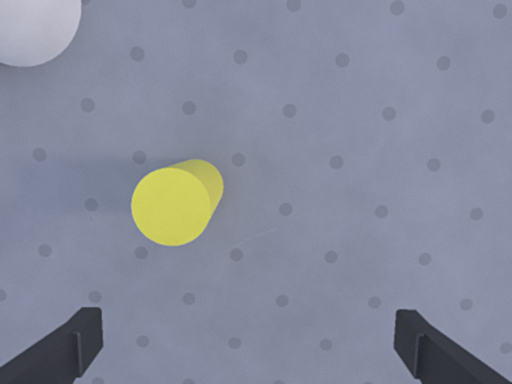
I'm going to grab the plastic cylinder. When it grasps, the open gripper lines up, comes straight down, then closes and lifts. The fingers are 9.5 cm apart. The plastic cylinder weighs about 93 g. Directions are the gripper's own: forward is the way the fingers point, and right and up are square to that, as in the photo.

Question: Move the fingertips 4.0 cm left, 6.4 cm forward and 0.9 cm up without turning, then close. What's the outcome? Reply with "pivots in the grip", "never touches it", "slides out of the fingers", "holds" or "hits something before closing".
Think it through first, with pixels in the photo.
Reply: Open fingertips: [73, 243] and [265, 245]
Their height above the table: 8.9 cm
Way in: clear.
Between the pads: nothing. They close 0.6 cm short of it.
Answer: never touches it
